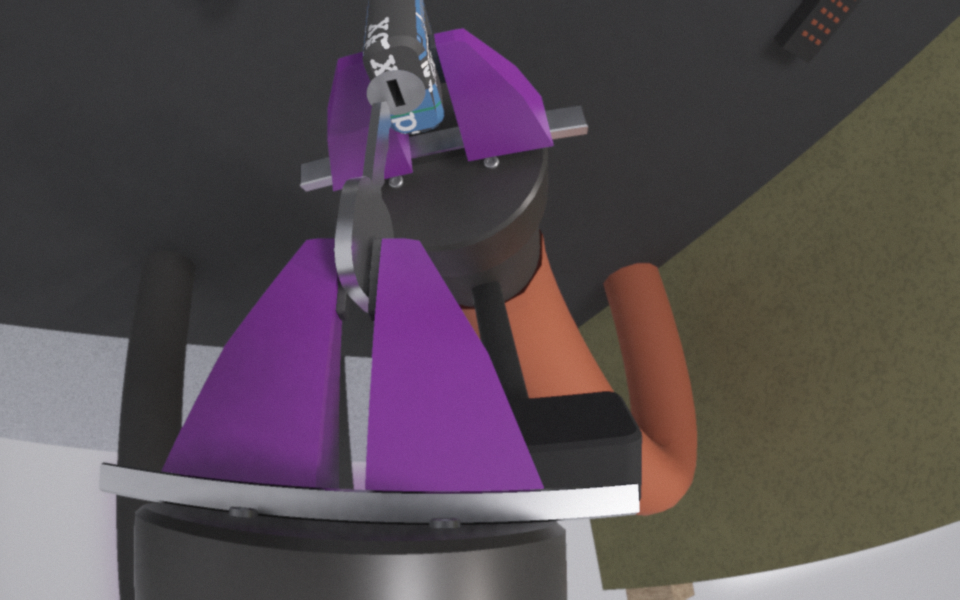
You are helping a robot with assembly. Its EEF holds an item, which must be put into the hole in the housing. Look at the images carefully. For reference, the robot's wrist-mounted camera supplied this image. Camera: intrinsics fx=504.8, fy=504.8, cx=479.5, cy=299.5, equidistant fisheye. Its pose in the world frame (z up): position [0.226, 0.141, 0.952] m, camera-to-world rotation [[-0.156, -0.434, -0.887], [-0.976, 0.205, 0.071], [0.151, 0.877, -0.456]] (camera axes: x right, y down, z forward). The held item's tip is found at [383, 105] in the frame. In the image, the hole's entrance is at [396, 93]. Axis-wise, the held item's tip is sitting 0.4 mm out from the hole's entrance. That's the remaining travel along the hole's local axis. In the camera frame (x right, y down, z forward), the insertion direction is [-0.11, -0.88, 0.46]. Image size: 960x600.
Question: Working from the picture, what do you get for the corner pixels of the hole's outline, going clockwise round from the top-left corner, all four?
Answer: [385, 81], [396, 78], [405, 104], [396, 107]

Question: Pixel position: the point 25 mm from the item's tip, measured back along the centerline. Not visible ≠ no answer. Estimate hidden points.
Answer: [374, 183]

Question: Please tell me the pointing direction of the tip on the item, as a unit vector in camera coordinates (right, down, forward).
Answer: [-0.02, -0.93, 0.37]

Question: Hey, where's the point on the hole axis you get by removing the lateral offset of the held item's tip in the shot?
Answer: [396, 94]

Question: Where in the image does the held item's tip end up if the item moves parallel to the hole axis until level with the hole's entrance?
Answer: [383, 104]

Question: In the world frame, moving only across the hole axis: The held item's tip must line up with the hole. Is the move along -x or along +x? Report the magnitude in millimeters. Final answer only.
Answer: +x, 3 mm

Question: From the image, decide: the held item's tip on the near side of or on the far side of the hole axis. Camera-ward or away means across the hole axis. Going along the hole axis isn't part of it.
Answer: far side

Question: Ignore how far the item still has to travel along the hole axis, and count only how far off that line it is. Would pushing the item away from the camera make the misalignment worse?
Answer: Yes

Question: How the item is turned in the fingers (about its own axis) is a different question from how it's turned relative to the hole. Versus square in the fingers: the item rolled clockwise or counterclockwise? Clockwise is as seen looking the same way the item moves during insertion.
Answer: counterclockwise

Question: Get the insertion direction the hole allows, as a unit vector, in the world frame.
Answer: [0.00, -0.04, -1.00]

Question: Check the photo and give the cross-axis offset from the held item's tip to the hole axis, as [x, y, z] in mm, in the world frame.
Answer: [2.8, -4.2, 0.1]

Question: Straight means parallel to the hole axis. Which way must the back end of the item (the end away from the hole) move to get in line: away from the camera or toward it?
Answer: Toward it

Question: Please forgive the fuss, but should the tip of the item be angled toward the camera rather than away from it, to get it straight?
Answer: No

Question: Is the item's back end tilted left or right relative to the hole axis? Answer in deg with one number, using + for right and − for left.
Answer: -5

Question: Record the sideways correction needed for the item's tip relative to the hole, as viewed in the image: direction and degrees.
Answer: Left, 5°

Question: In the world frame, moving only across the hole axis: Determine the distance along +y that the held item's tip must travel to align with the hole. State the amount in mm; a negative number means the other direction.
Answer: -4
